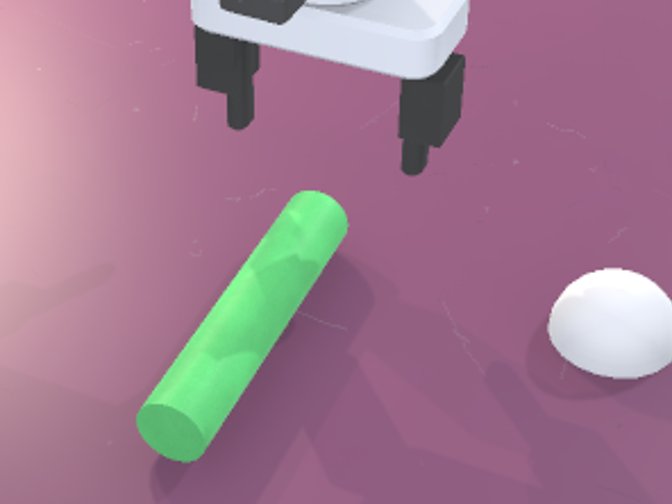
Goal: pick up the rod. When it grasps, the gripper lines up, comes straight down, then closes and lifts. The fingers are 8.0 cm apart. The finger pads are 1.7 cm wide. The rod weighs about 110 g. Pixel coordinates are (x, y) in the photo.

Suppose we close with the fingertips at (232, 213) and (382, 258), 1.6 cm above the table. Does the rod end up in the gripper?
Yes
